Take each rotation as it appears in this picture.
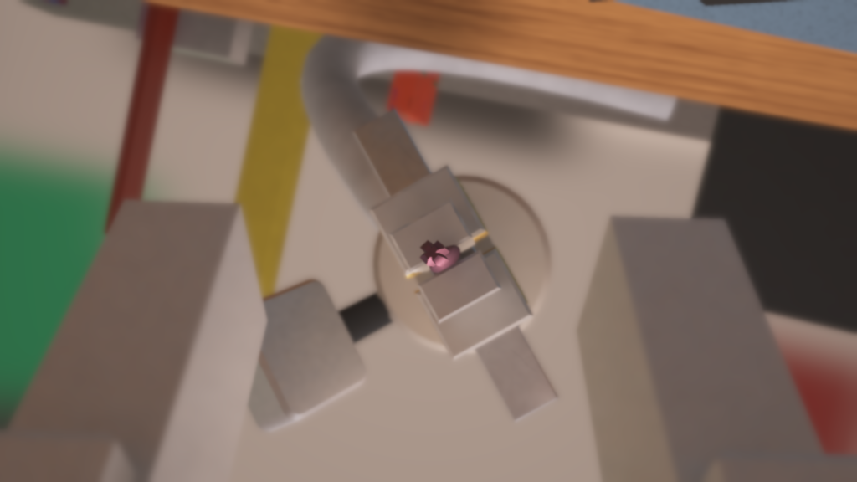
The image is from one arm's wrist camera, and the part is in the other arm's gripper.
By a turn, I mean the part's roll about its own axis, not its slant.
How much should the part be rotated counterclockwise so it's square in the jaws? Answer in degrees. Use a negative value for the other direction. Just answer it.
-14.0

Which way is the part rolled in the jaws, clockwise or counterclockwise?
Counterclockwise
